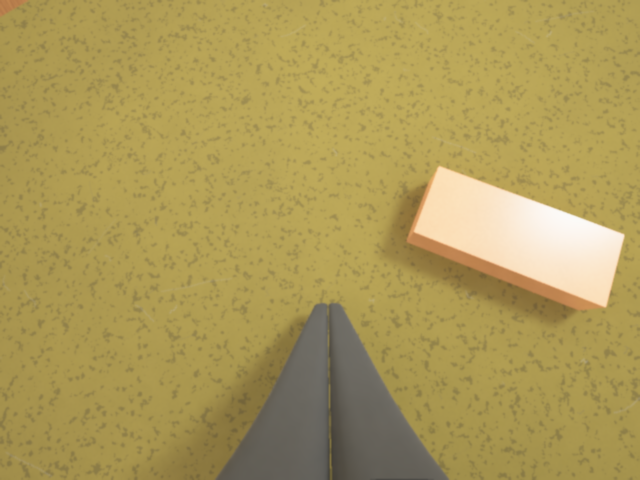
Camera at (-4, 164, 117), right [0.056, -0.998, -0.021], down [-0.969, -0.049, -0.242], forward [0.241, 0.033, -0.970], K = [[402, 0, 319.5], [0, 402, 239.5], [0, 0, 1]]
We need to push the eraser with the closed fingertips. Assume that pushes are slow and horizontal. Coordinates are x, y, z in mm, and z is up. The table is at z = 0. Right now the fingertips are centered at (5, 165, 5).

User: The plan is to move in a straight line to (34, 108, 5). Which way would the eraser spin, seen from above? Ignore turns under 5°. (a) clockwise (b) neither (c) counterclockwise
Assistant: a

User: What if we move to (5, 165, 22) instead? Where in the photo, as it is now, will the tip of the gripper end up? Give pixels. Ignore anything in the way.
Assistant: (327, 303)
